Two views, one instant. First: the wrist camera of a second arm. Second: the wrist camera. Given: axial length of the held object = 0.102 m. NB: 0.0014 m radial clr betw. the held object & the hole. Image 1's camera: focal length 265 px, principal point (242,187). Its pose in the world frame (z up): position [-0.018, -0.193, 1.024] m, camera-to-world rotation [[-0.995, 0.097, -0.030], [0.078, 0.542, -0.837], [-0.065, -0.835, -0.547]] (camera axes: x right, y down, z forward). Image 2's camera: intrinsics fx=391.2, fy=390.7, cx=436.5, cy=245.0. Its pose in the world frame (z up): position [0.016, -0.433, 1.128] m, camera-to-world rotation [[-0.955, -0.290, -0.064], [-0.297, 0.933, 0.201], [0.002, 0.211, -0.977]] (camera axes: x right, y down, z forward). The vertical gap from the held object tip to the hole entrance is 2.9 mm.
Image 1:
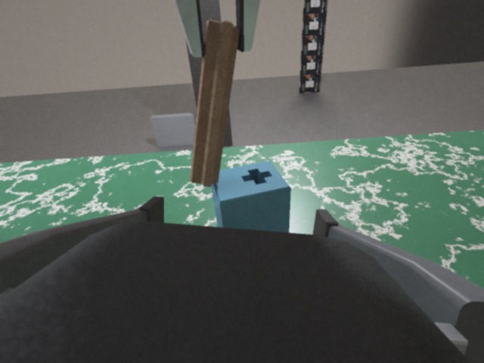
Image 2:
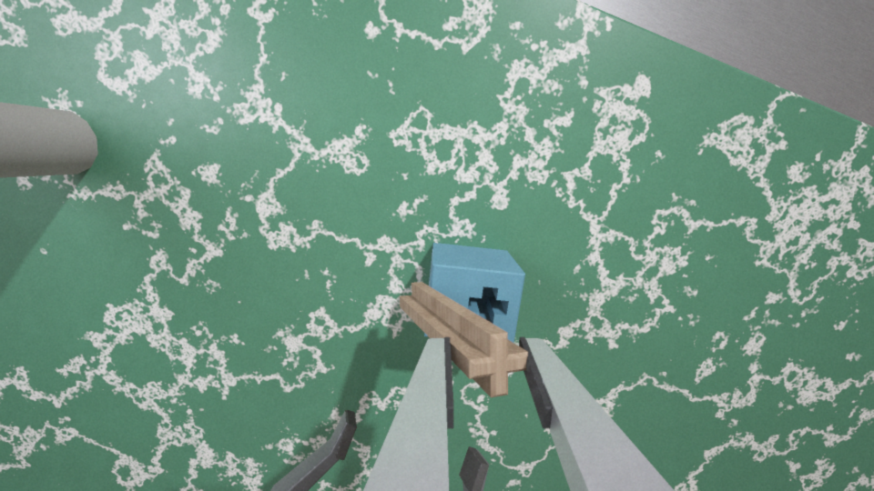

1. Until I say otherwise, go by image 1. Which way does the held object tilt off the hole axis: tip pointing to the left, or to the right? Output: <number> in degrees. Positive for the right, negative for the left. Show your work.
Tip at (203,182)
50 mm back along its center line: (212,112)
If it were straight, that would be at (192,115)
The difference has a component of 19.2 px to the right
At about 1.56 px/mm, that's 19.2 / 1.56 = 12.3 mm
Its tail end leans asin(12.3 / 50) = 14° that way, so its tip points to the left
Final answer: -14
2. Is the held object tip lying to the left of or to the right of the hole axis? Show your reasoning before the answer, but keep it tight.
Tip at (203,182), hole at (256,176)
Gap along the axis ≈ 2.9 mm
Pushed straight in, it lands at (204,186)
Its miss has a component of 53.2 px to the left
Scale that way ≈ 1.34 px/mm
Offset = 53.2 / 1.34 = 39.7 mm
Final answer: Left
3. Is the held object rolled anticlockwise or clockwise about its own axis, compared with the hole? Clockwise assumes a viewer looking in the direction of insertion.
Anticlockwise
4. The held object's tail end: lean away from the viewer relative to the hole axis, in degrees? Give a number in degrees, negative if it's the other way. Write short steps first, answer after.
If it were straight, the held object would be seen about 59° from end-on
It's seen about 71° from end-on
Its tail end leans 71 - 59 = 12° away from the viewer, so its tip points toward the viewer
Final answer: 12
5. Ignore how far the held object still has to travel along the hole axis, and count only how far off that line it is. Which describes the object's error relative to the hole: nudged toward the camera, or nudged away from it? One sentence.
It's nudged toward the camera.
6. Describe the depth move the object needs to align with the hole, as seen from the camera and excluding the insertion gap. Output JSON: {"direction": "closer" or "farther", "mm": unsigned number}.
{"direction": "farther", "mm": 6.5}
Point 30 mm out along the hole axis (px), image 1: (255,139)
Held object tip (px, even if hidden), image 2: (416,299)
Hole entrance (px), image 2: (488,306)
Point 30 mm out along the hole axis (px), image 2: (496,328)
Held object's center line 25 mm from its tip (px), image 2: (429,309)
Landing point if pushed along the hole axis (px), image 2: (416,297)
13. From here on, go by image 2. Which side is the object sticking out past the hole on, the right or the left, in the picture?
left
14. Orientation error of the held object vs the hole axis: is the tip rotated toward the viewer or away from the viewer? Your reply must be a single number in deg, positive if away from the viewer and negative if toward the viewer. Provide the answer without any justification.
6
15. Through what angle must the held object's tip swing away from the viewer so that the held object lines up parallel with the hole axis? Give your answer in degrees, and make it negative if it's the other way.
-6
